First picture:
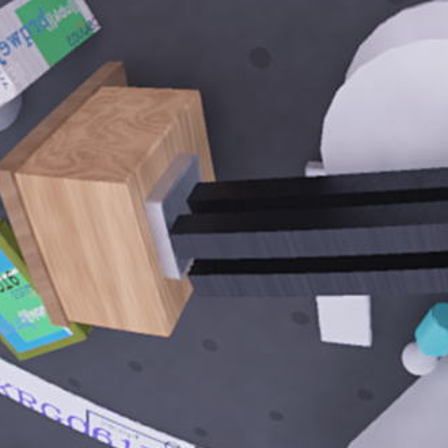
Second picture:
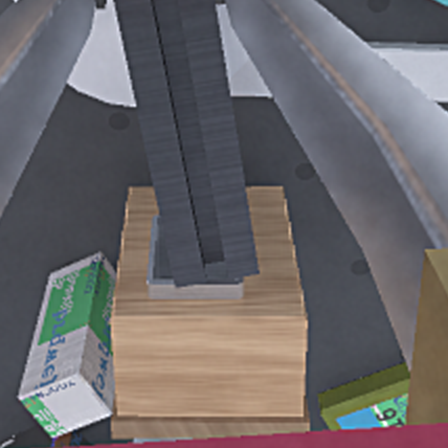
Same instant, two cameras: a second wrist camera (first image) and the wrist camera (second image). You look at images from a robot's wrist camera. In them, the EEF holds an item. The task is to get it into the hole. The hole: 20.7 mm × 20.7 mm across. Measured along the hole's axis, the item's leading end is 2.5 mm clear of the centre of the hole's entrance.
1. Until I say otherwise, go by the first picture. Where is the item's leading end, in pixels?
(196, 239)

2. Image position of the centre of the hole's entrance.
(188, 215)

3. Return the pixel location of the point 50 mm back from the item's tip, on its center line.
(391, 232)

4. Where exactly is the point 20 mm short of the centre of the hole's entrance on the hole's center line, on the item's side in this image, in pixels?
(263, 222)

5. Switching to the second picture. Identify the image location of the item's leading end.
(213, 248)

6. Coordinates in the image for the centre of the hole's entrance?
(195, 247)

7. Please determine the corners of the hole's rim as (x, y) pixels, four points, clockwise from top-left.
(157, 217), (234, 217), (238, 279), (152, 279)

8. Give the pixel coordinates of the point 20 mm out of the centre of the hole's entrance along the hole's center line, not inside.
(194, 181)

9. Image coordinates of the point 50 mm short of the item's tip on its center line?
(180, 73)

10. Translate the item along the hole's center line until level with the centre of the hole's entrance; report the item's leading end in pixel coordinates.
(213, 256)

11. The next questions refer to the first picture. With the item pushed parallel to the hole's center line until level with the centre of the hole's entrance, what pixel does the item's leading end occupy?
(187, 238)

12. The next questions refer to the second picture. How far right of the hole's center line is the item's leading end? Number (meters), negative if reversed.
0.005

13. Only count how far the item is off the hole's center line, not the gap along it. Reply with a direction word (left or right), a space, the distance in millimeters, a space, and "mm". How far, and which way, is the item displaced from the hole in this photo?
right 5 mm

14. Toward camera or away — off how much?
3 mm toward the camera.

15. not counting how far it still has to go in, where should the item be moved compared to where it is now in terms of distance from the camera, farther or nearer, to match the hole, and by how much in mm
farther, 3 mm

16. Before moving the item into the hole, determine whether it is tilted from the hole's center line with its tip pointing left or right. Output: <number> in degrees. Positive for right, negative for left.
8.0

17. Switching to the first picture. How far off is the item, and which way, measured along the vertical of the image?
6 mm toward the bottom

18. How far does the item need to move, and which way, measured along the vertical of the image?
6 mm toward the top
